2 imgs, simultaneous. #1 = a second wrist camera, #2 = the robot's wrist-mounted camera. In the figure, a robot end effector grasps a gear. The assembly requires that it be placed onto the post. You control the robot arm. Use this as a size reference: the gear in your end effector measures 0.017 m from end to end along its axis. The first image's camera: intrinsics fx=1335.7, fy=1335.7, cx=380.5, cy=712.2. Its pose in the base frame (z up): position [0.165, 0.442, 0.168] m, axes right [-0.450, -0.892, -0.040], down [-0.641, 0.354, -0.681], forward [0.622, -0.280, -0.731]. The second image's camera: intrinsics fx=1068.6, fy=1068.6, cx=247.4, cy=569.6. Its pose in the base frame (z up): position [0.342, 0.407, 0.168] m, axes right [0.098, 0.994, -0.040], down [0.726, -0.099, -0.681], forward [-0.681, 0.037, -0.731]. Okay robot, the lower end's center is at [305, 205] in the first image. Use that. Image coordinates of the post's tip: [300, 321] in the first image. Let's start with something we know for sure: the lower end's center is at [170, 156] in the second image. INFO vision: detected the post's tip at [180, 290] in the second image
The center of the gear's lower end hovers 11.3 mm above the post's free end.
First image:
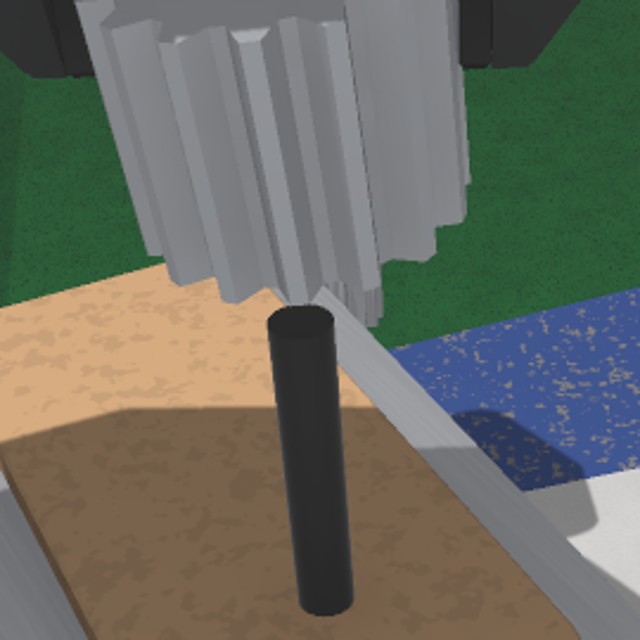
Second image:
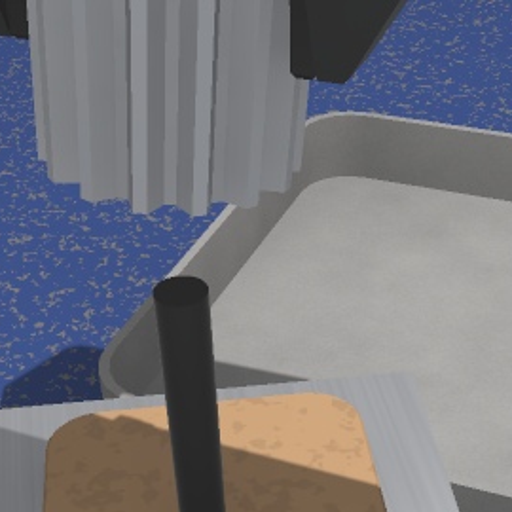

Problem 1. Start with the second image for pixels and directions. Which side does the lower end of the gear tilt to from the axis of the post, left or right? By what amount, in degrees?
Left, 6°

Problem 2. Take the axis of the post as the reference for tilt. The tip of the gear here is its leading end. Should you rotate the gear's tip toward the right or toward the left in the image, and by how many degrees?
Toward the right, 6°

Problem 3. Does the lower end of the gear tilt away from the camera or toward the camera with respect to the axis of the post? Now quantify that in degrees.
Toward, 3°

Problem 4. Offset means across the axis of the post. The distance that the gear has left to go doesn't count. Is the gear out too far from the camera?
Yes
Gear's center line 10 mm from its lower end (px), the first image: [281, 66]
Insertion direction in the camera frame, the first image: [0.04, 0.68, 0.73]
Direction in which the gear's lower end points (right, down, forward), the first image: [0.12, 0.61, 0.79]
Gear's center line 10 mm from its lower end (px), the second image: [172, 38]
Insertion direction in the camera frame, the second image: [0.04, 0.68, 0.73]
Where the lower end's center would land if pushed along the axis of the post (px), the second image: [181, 268]
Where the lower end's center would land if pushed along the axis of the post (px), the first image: [317, 345]

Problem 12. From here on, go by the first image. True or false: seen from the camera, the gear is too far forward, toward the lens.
True

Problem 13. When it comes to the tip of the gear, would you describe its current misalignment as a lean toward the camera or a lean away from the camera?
Away

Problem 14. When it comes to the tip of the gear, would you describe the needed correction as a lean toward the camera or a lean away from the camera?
Toward
